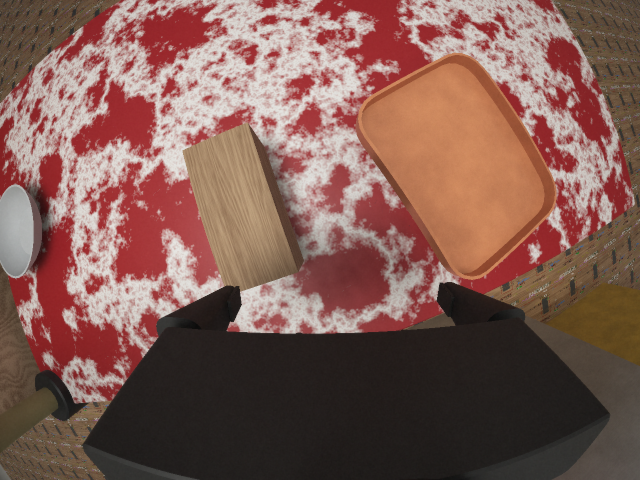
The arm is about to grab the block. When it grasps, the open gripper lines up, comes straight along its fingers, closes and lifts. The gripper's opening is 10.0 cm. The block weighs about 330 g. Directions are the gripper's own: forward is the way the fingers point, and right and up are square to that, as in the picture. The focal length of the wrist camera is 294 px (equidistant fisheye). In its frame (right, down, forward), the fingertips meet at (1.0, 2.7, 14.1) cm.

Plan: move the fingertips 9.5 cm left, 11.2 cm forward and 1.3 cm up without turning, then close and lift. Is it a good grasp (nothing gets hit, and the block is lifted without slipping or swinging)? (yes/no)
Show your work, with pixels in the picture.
Open fingertips: (171, 221) and (278, 218)
Their height above the table: 4.7 cm
Way in: a finger hits the block at (274, 235).
Answer: no

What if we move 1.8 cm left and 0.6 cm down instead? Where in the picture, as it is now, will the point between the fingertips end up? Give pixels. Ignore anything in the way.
(305, 306)

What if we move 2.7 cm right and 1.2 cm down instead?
(393, 314)

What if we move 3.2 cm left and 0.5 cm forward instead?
(278, 291)

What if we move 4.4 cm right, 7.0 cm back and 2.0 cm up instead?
(510, 338)

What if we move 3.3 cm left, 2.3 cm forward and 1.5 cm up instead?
(279, 250)

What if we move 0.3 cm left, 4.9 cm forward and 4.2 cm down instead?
(331, 315)

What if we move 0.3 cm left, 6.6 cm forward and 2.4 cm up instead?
(331, 216)

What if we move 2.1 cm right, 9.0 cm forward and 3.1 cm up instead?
(361, 201)
